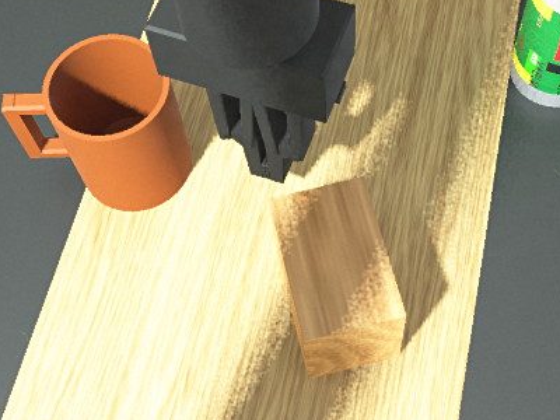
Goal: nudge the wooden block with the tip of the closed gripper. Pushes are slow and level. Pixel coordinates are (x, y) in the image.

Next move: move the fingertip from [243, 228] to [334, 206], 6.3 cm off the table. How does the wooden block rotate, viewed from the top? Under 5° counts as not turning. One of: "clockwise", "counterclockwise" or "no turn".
clockwise
